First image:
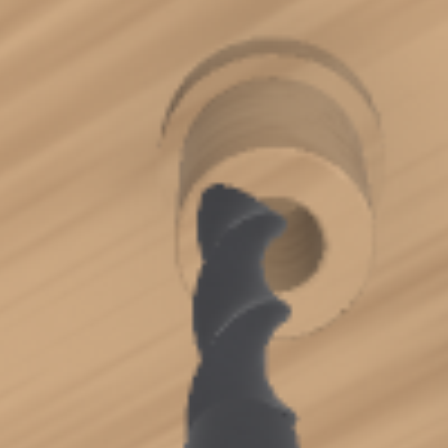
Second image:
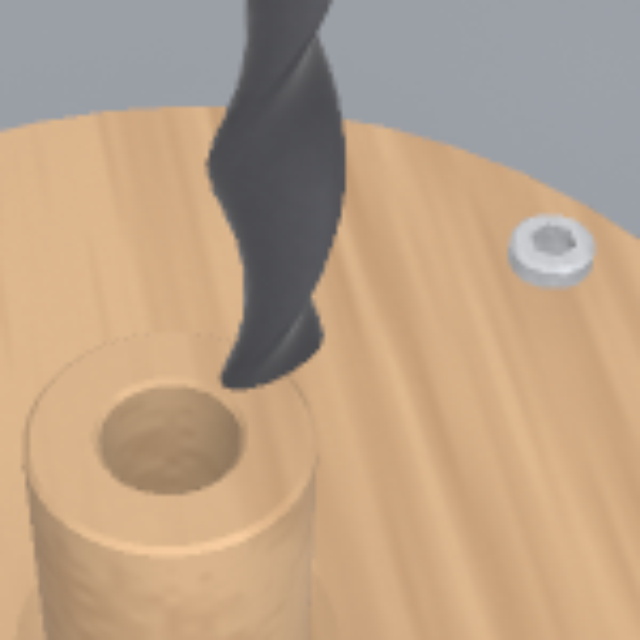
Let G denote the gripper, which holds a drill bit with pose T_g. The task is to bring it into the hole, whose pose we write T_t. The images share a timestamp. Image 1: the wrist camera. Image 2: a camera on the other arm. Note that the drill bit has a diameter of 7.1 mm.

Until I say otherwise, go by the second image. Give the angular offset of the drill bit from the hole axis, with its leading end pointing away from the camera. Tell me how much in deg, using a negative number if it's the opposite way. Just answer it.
0

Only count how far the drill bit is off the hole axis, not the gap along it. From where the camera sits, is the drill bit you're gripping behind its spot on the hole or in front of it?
Behind

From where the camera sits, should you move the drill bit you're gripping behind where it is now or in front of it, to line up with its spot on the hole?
In front
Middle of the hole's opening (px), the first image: (275, 248)
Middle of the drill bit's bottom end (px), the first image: (241, 212)
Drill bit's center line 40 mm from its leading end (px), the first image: (241, 427)
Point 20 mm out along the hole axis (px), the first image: (278, 342)
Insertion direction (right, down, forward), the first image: [0.00, -0.53, 0.85]
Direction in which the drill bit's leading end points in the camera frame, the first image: [0.00, -0.53, 0.85]
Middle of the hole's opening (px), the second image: (170, 434)
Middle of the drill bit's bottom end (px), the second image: (272, 356)
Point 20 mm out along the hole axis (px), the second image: (160, 174)
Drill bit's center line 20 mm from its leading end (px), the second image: (278, 75)
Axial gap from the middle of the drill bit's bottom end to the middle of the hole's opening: 6 mm
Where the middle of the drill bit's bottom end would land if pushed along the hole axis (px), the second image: (271, 424)
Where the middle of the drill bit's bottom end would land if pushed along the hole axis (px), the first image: (241, 188)
